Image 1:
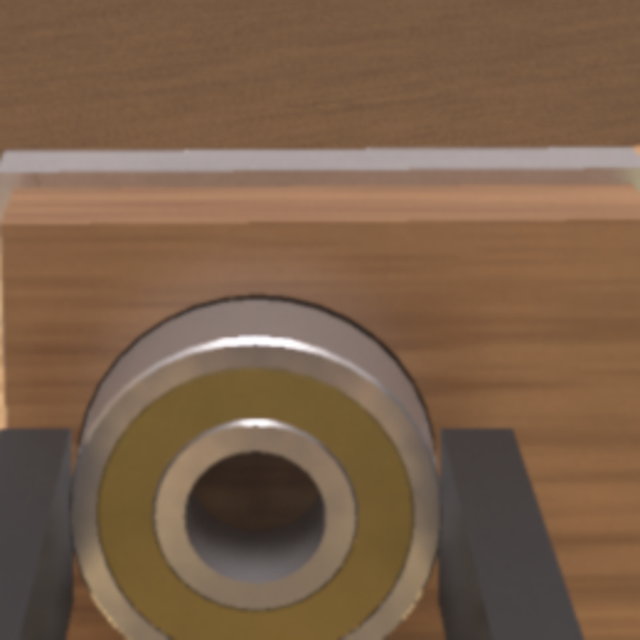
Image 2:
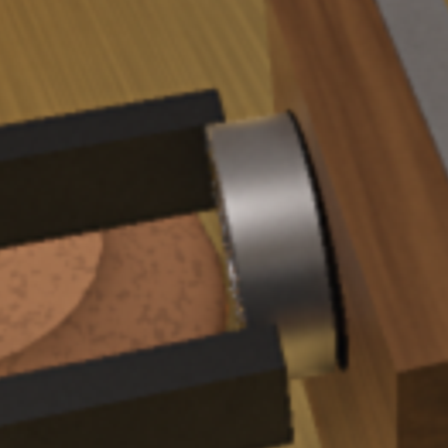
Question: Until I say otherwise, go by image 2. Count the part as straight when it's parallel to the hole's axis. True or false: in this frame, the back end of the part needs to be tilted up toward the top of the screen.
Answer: False

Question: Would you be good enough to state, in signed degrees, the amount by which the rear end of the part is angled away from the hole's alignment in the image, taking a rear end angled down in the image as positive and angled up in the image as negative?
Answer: -1.8°
